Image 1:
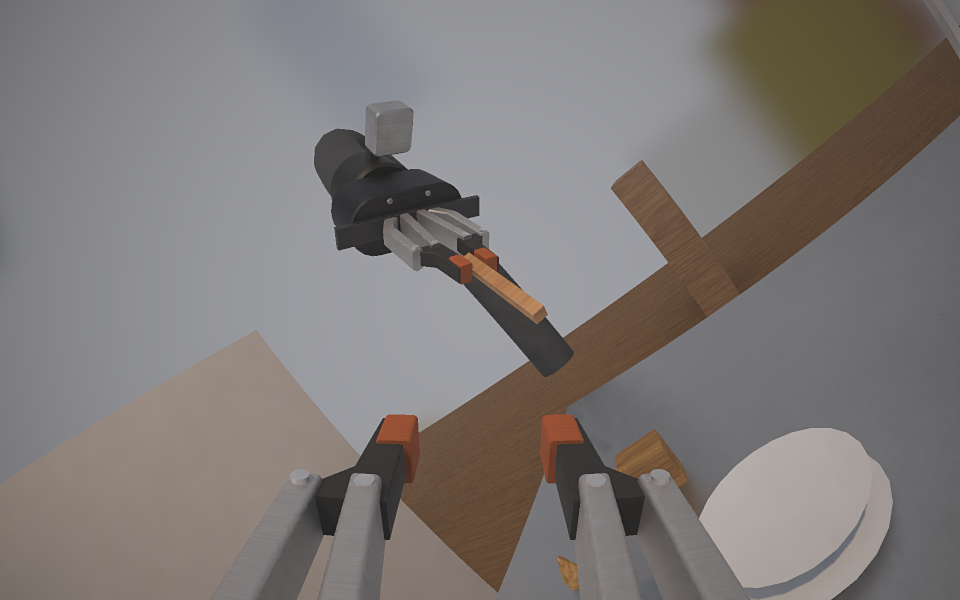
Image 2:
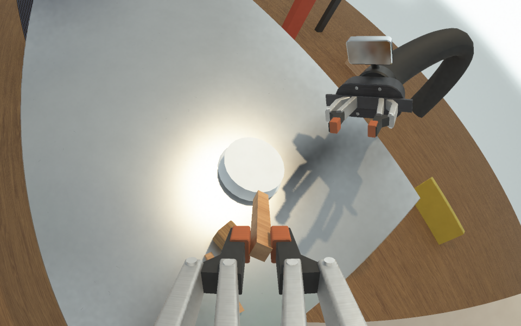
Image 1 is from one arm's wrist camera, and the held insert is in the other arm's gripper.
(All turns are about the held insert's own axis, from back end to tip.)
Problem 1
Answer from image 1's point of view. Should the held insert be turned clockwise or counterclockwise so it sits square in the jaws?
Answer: Clockwise

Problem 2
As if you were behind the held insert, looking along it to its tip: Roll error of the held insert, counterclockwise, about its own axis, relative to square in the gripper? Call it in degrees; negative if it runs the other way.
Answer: -27
